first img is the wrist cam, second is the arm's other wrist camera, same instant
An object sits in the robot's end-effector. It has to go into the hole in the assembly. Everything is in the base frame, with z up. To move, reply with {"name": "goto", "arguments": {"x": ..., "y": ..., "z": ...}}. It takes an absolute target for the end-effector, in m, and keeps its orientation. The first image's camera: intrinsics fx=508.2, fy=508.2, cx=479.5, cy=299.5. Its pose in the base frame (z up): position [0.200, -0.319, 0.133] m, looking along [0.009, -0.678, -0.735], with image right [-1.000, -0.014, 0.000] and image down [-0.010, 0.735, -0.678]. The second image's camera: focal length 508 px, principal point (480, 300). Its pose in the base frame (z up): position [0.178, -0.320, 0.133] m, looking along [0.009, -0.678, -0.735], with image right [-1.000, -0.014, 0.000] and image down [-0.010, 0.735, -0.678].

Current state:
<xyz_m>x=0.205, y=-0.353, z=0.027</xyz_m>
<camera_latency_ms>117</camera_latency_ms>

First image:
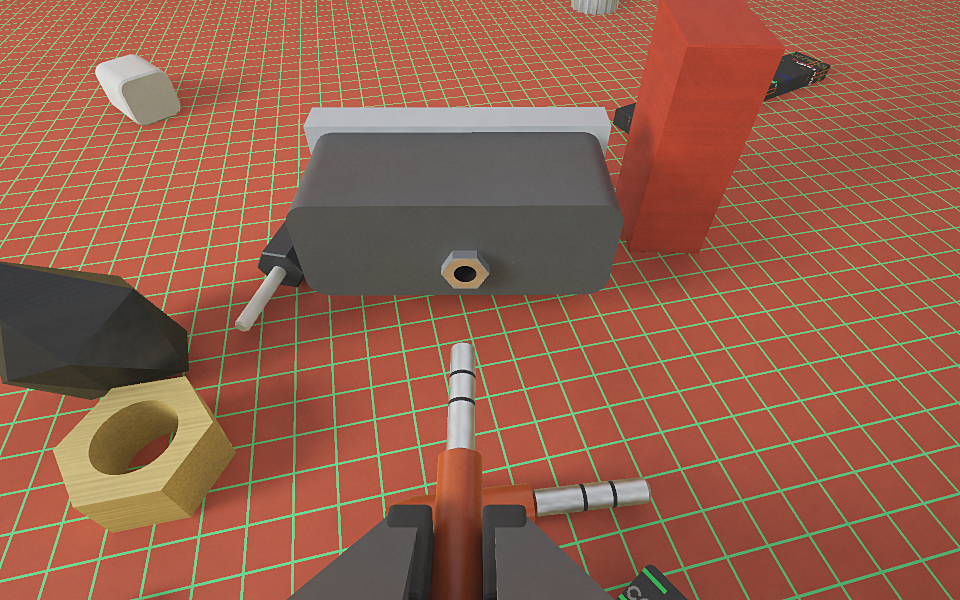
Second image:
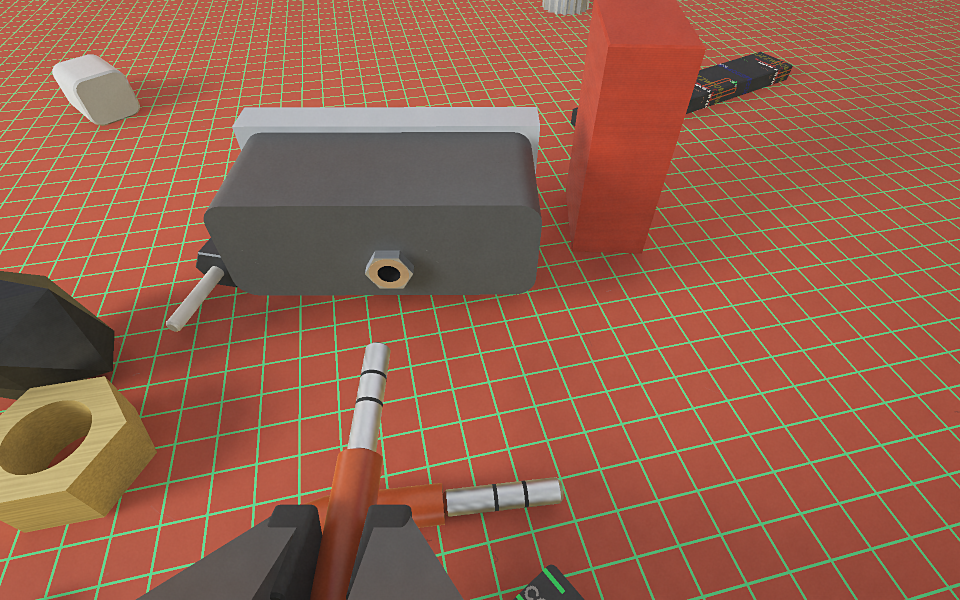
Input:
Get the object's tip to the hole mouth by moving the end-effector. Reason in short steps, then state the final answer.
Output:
Now at x=0.205, y=-0.353, z=0.027
Move by x=0.000, y=-0.024, z=0.003
x: 0.205 + 0.000 = 0.205
y: -0.353 - 0.024 = -0.377
z: 0.027 + 0.003 = 0.030
So: {"name": "goto", "arguments": {"x": 0.205, "y": -0.377, "z": 0.030}}
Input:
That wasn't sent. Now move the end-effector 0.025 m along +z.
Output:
{"name": "goto", "arguments": {"x": 0.205, "y": -0.353, "z": 0.052}}
